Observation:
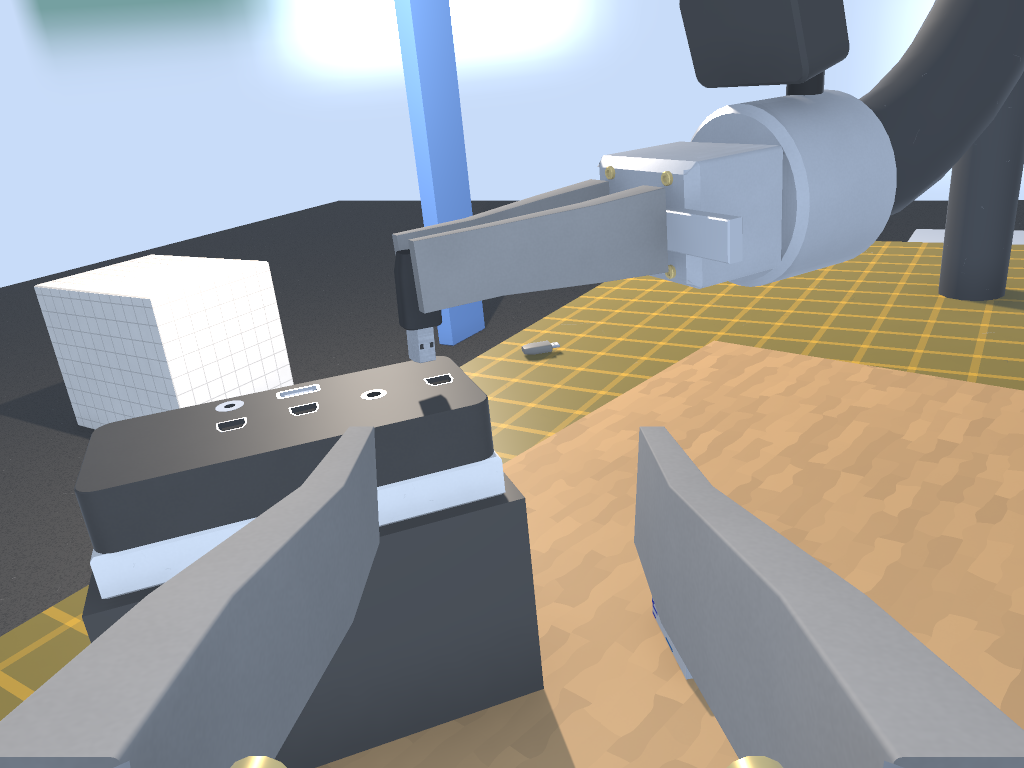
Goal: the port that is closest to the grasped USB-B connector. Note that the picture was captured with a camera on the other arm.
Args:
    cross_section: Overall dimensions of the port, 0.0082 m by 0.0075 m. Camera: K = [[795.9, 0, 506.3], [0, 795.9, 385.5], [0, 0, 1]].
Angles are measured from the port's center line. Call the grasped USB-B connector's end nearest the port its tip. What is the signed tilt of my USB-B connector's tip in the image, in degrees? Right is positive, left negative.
-3°
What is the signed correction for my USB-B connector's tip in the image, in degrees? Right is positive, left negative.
3°
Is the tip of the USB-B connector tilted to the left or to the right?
The tip is tilted to the left.
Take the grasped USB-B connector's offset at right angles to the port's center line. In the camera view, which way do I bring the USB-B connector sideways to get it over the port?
To the right
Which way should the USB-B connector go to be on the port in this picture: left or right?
right
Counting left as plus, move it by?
-4 mm
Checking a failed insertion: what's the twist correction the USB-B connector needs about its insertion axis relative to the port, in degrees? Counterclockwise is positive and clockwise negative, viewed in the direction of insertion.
-8°
